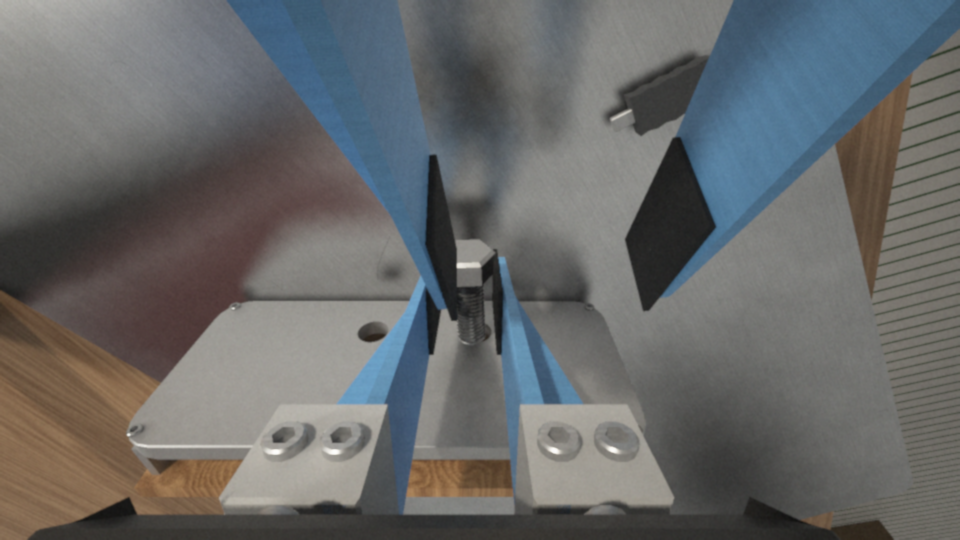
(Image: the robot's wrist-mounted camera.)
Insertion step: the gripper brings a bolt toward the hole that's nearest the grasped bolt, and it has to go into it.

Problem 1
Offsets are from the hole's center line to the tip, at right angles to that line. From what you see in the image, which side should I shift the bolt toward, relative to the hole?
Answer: The right
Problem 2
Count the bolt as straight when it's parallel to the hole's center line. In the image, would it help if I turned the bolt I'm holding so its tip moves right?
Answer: No
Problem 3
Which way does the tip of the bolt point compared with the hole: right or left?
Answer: Right
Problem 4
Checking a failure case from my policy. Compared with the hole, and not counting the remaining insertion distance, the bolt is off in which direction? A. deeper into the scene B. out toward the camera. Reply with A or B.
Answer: B
